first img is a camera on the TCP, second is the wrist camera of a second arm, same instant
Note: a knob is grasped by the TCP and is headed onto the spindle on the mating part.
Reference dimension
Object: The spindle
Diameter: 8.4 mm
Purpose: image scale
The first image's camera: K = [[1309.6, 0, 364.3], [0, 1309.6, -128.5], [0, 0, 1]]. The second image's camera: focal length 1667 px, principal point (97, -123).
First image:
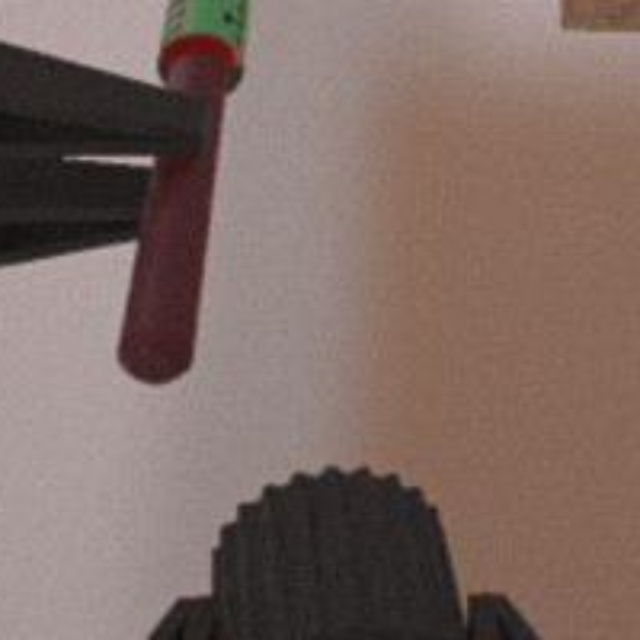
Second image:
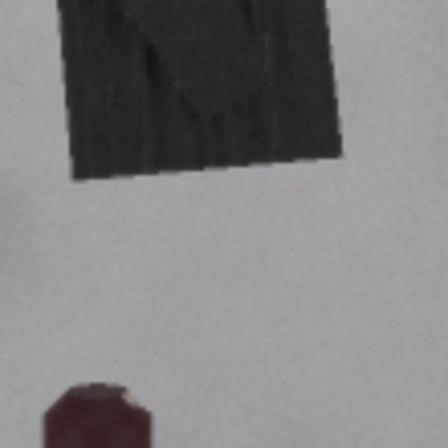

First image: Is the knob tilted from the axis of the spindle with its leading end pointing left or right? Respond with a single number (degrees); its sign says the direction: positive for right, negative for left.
-7
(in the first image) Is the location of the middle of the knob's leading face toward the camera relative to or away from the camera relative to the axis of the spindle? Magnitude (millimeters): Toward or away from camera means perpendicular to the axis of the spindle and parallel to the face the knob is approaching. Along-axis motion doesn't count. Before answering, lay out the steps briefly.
The first image: leading end at (328, 553), spindle at (153, 370)
The second image: leading end at (207, 169), spindle at (97, 391)
Let g be the gap along the axis, d the offset away from the first image's camera, and s the offset to the right in the first image
s ≈ 19.9 mm
In the first image it looks 15.3 mm out along the axis: 0.76 g + 0.65 d - 0.06 s = 15.3
In the second image it looks 9.8 mm across the axis (right is positive): 1.0 d + 0.08 s = 9.8
Solving: g = 14.7 mm, d = 8.2 mm
=> Away, 8.2 mm
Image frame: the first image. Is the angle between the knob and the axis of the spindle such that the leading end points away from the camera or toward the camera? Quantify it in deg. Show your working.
If it were straight, the knob would be seen about 56° from end-on
It's seen about 51° from end-on
Its rear end leans 56 - 51 = 5° toward the camera, so its leading end points away from the camera
=> Away, 5°
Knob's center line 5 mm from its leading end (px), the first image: (334, 596)
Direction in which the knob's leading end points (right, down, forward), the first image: [-0.14, -0.39, 0.91]
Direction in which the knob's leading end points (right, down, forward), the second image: [0.09, 0.98, -0.18]
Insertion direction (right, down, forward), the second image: [0.00, 1.00, -0.06]
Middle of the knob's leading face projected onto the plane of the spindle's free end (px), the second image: (208, 336)
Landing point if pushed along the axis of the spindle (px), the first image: (329, 431)
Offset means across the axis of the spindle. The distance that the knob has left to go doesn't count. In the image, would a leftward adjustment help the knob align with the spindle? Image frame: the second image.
Yes
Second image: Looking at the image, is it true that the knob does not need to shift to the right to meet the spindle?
Yes
